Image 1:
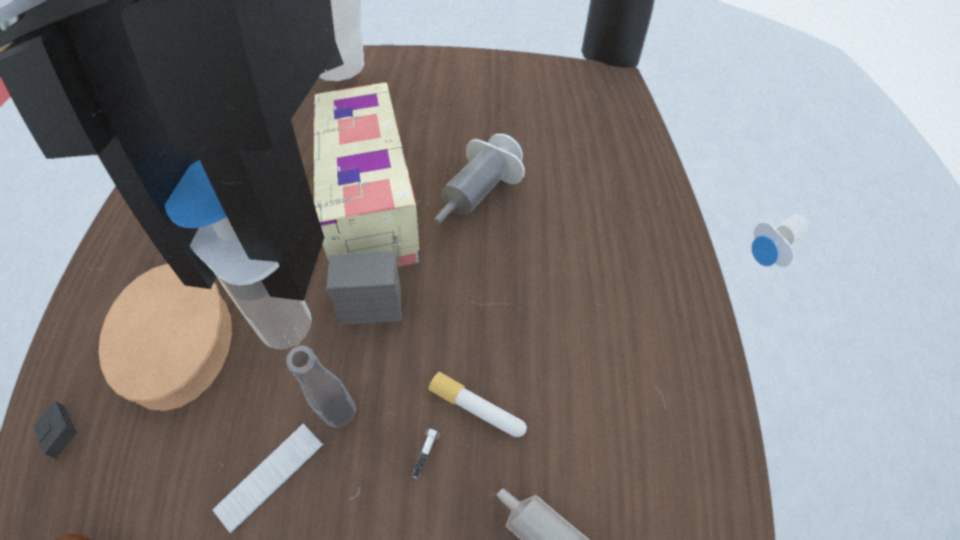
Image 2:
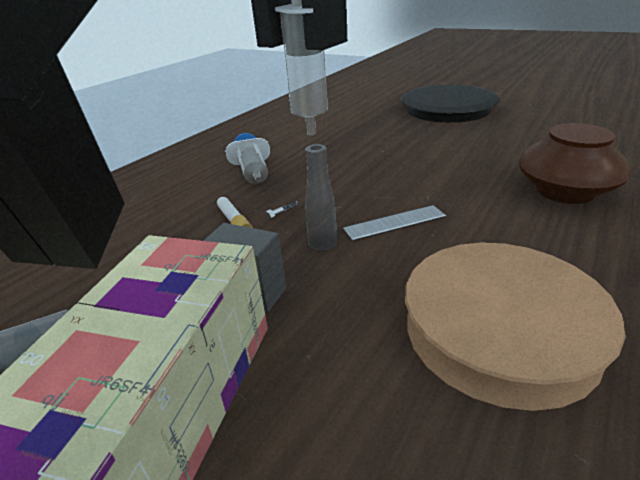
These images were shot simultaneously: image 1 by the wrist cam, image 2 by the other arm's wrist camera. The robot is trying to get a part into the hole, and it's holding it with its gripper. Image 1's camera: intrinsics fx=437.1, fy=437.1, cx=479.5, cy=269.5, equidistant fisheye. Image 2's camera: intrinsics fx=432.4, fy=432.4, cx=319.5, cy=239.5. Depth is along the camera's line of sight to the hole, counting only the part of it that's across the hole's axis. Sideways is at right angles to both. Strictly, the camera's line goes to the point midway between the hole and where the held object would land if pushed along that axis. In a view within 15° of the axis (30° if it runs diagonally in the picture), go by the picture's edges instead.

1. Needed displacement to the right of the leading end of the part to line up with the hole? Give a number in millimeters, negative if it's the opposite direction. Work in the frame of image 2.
1.9
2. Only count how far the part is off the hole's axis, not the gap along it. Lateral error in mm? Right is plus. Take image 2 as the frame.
-1.9 mm
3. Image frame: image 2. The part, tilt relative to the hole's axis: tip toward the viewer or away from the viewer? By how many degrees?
0°
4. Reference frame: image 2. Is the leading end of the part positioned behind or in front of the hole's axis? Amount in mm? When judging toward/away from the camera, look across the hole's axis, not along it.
2.7 mm in front
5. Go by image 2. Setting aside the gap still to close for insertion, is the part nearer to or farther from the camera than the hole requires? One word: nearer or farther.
nearer
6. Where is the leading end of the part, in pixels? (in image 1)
(295, 340)
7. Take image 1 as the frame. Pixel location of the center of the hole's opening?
(300, 358)
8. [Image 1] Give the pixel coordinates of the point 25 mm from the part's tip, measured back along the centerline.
(273, 305)
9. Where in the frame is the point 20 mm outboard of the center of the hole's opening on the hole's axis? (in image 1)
(283, 334)
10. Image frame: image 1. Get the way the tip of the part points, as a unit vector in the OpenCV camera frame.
[-0.07, 0.58, 0.81]
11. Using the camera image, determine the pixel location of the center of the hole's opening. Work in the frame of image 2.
(315, 147)
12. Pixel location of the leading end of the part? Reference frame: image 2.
(311, 133)
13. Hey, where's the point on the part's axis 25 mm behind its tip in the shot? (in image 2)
(307, 87)
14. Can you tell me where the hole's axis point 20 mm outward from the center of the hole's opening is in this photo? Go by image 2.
(313, 112)
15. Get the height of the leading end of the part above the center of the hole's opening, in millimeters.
9.2
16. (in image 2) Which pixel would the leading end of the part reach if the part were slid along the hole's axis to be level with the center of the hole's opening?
(312, 149)
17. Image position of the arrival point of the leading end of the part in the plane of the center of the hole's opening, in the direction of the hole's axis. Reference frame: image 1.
(302, 351)
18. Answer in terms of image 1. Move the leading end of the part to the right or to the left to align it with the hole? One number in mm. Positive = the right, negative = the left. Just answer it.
-2.4
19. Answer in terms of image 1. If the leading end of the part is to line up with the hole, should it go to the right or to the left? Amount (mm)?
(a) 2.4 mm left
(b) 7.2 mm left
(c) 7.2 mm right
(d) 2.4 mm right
a
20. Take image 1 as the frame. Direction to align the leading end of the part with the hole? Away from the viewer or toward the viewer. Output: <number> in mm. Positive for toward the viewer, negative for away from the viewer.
2.3
